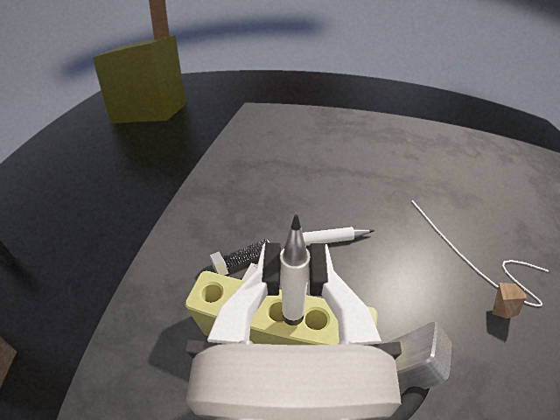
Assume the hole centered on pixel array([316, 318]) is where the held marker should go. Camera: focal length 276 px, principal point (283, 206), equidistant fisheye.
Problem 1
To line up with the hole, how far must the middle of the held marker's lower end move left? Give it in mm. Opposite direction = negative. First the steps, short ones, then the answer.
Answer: Lower end at (293, 316), hole at (316, 318)
Gap along the axis ≈ 4.7 mm
Pushed straight in, it lands at (293, 319)
Its miss has a component of 23.1 px left
Scale that way ≈ 1.37 px/mm
Offset = 23.1 / 1.37 = 16.9 mm
So: -16.9
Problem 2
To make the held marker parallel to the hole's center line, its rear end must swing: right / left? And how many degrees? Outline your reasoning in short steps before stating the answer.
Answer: Lower end at (293, 316)
50 mm back along its center line: (294, 279)
If it were straight, that would be at (294, 279)
The difference has a component of 0.0 px right
At about 1.77 px/mm, that's 0.0 / 1.77 = 0.0 mm
Its rear end leans asin(0.0 / 50) = 0° that way
So: 0 degrees
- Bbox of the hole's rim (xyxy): [304, 308, 327, 329]
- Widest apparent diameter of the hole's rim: 23 px
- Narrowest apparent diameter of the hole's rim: 20 px
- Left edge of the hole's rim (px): (304, 317)
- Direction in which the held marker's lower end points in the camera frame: [0.01, 0.74, 0.67]
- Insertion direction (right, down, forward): [0.01, 0.74, 0.67]
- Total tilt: 0 degrees
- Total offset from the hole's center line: 17.0 mm
